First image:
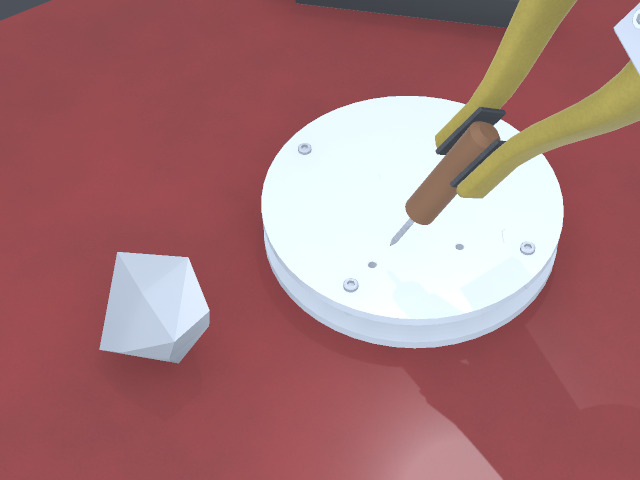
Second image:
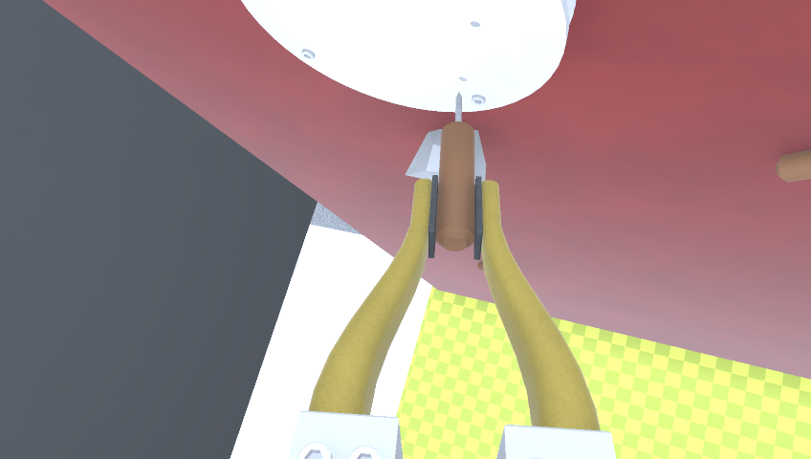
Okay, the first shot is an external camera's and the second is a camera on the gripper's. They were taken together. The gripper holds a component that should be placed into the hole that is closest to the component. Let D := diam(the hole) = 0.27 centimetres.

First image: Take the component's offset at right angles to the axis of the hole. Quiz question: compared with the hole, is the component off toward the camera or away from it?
Away from it
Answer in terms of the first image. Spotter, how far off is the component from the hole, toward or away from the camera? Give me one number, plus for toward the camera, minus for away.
-1.6 mm
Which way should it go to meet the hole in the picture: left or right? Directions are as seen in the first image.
Left
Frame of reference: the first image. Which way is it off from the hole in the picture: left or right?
Right
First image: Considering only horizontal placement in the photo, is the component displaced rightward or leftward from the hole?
It's displaced rightward.
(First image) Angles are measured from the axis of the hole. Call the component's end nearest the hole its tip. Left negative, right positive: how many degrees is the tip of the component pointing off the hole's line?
-26°
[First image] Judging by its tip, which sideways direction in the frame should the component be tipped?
Right
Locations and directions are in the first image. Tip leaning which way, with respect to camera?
Away from the camera.
